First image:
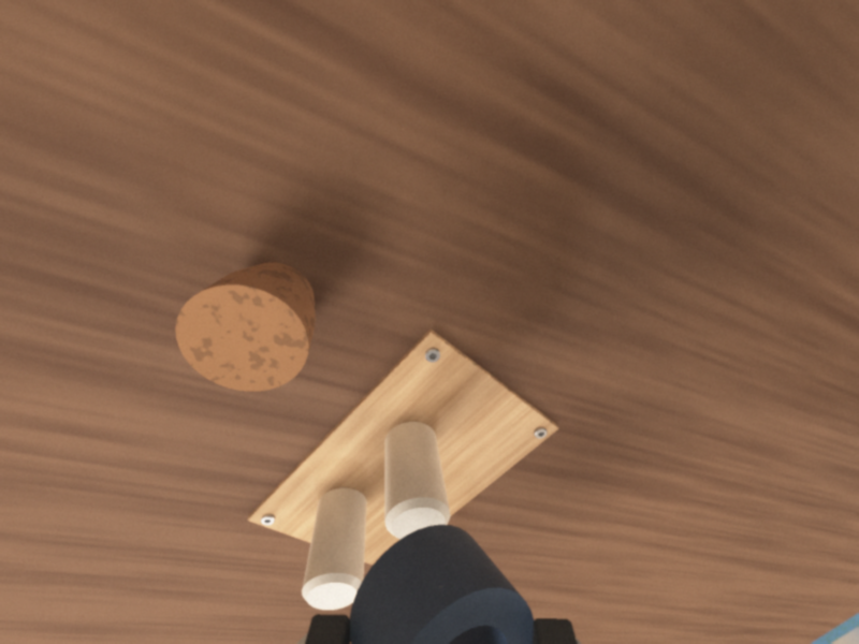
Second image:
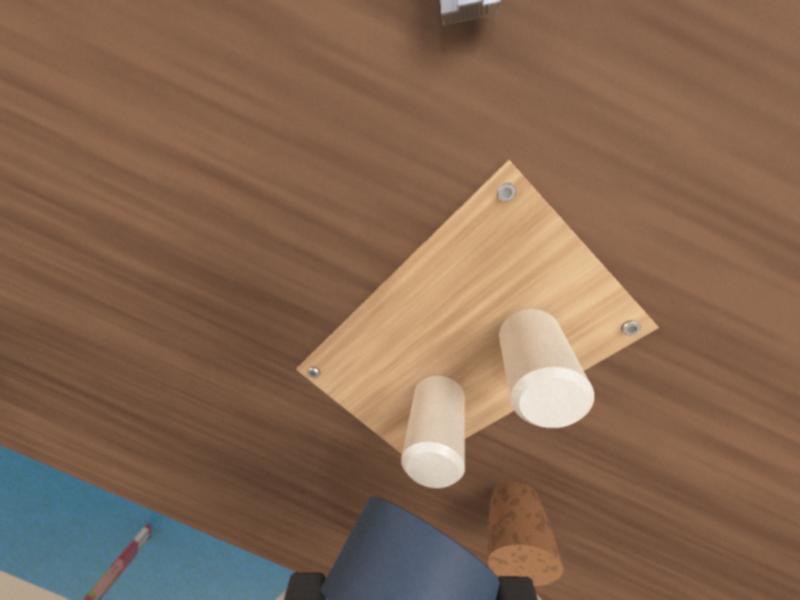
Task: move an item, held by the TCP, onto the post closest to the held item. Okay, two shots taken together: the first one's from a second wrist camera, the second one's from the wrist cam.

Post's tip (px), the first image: [418, 525]
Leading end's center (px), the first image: [421, 595]
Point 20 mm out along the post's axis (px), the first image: [427, 615]
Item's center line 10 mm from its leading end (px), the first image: [442, 635]
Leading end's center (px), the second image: [429, 537]
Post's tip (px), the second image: [431, 470]
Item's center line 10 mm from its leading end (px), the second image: [408, 589]
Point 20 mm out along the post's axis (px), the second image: [423, 553]
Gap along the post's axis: 16.4 mm
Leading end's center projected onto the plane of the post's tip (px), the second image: [435, 472]
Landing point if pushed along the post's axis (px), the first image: [415, 523]
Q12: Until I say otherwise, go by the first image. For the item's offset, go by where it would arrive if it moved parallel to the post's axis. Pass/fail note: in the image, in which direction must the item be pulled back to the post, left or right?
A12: Right
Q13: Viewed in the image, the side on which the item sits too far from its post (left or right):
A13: Left
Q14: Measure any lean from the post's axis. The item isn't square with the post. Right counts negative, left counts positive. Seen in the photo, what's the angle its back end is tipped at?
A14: -20°
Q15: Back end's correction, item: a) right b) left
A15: b
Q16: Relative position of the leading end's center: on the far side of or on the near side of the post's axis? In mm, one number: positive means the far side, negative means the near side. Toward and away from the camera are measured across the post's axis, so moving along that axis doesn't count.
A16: -0.8
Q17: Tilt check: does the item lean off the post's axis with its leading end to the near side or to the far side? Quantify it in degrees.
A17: 19 degrees to the far side
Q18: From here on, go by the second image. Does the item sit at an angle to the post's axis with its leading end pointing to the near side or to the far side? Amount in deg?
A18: 20 degrees to the near side
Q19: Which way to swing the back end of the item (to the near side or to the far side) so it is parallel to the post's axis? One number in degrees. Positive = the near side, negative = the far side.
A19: 20
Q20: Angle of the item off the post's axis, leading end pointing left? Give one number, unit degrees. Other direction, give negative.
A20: -19
